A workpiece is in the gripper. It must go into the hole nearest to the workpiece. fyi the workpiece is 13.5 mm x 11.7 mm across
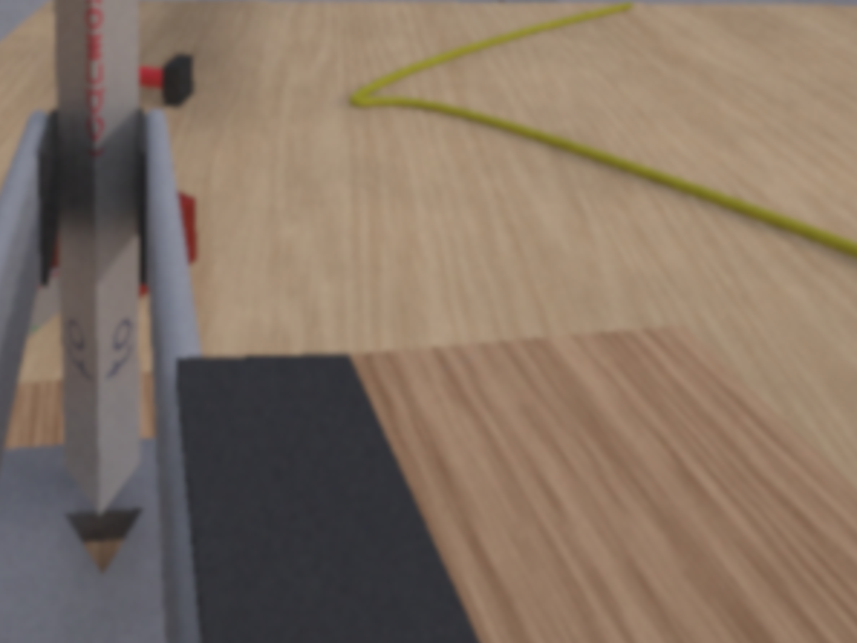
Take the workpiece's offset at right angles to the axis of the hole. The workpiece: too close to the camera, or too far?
Too far
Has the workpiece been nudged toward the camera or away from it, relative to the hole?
Away from it
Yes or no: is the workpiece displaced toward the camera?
No
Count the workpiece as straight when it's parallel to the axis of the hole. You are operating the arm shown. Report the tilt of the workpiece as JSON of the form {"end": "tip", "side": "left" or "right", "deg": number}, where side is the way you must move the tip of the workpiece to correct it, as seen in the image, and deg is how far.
{"end": "tip", "side": "right", "deg": 3}
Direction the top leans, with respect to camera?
Away from the camera.
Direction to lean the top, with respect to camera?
Toward the camera.
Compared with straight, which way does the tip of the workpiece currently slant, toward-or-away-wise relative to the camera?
Toward the camera
